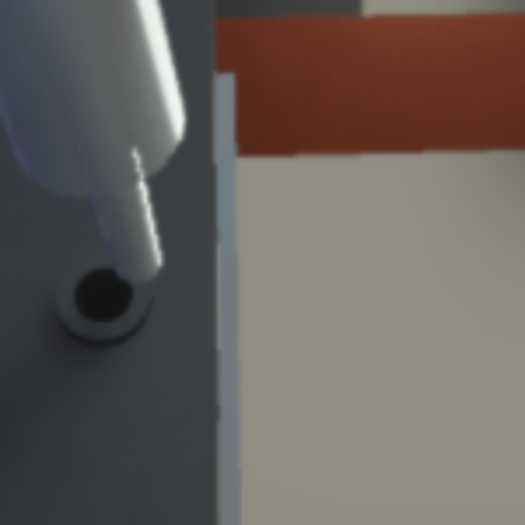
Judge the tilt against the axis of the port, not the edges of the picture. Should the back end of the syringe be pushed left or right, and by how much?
Right, 5°

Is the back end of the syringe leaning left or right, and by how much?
Left, 5°

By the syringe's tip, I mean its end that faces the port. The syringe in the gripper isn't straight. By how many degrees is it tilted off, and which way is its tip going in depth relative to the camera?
8°, tip toward the camera

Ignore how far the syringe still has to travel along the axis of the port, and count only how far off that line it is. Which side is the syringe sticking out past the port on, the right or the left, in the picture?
right
